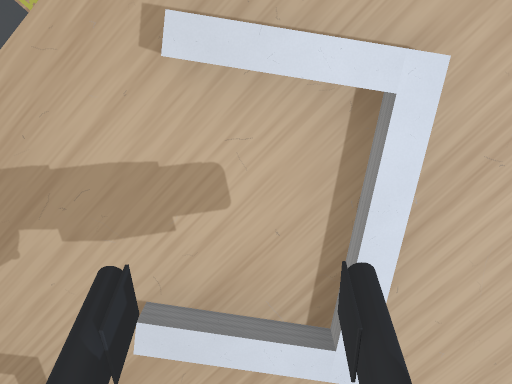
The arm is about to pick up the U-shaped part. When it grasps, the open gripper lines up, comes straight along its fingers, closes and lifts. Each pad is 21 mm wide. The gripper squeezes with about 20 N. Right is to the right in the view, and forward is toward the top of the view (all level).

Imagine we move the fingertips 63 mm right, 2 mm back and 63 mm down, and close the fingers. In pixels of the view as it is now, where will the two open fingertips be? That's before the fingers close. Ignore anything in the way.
(311, 227) and (457, 225)

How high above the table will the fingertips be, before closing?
11 mm

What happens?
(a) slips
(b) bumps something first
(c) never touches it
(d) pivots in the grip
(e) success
e
